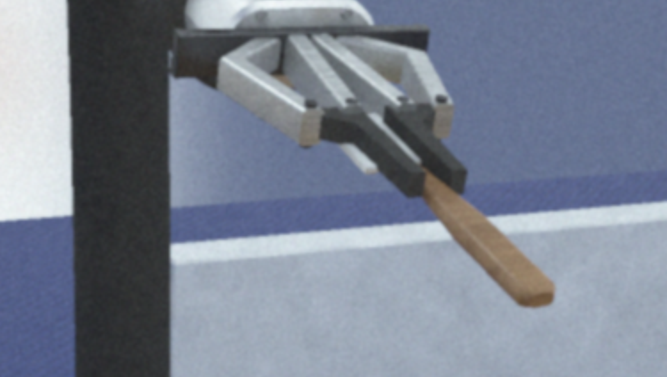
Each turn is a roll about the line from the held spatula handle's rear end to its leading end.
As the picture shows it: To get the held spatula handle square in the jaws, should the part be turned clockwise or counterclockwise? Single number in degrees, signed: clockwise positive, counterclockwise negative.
5

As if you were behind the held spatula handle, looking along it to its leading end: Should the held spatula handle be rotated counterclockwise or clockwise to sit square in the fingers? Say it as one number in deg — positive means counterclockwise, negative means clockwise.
5
